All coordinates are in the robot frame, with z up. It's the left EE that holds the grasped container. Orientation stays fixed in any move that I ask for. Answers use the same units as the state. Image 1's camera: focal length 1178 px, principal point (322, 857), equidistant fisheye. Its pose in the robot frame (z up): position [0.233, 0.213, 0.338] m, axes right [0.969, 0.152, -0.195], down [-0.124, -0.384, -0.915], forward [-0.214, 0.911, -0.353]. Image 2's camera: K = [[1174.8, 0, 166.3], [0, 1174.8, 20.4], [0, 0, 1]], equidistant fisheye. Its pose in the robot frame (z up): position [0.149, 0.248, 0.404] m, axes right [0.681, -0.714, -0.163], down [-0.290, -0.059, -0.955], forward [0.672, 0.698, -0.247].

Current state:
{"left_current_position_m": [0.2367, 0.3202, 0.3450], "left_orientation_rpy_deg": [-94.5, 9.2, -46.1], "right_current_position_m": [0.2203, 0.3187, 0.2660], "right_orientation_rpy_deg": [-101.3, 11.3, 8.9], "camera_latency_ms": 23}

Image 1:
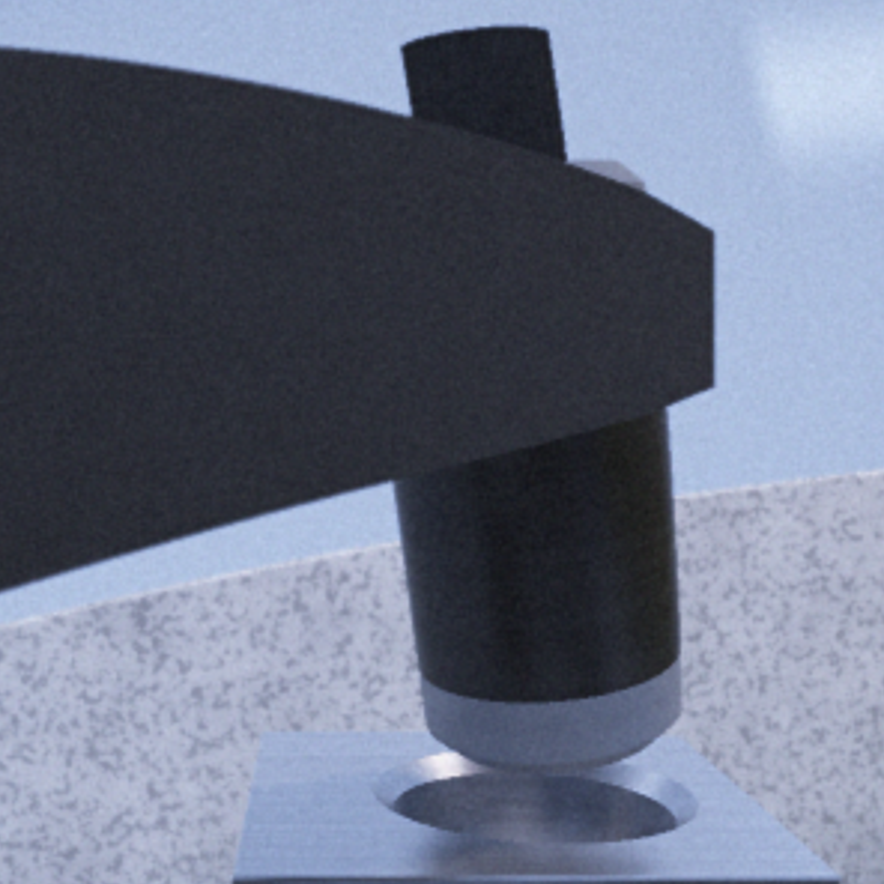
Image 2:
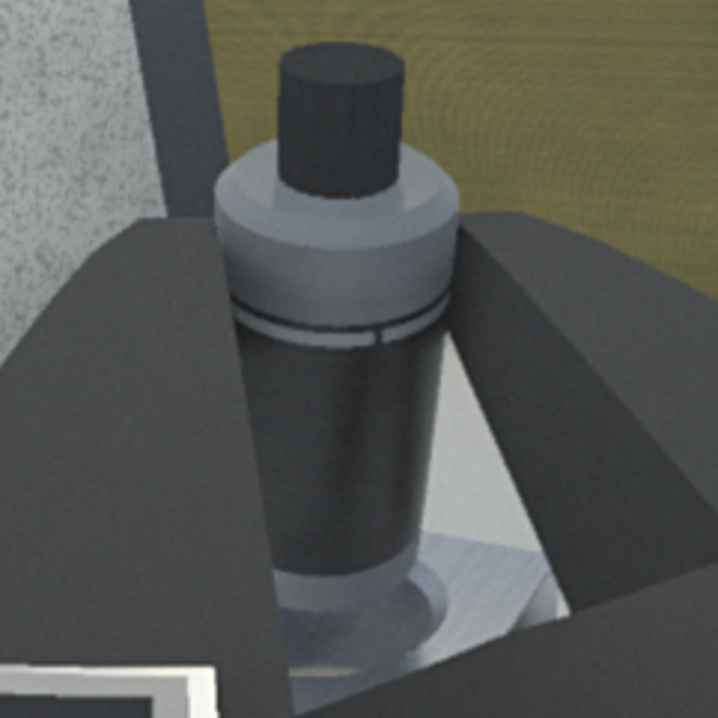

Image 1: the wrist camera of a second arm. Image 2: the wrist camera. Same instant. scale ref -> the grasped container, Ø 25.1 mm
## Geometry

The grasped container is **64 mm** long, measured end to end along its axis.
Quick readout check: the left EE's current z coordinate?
0.3450 m

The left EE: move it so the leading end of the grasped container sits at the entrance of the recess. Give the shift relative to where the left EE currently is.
[-0.0027, -0.0019, -0.0058]

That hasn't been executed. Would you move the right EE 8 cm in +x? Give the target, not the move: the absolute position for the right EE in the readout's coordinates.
[0.3003, 0.3187, 0.2660]
